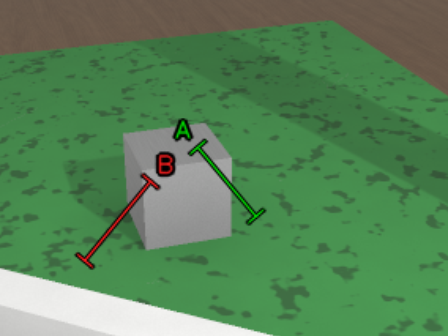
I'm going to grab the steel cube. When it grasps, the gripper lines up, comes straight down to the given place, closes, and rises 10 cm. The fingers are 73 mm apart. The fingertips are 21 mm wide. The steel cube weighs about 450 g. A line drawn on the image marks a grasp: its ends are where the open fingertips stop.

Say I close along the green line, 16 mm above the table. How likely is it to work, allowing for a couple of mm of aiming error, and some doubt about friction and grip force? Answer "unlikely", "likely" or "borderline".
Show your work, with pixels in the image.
Open fingertips: (197, 147) and (255, 216)
Way in: clear.
The fingers overlap it by 22 mm from their tips.
Width at the pads: 38 mm
Once gripped, the pads press on it head-on.
Weight: about 450 g
Center of mass: (176, 184), 18 mm horizontally from the middle of where it's gripped
The pads can hold that.
Answer: likely
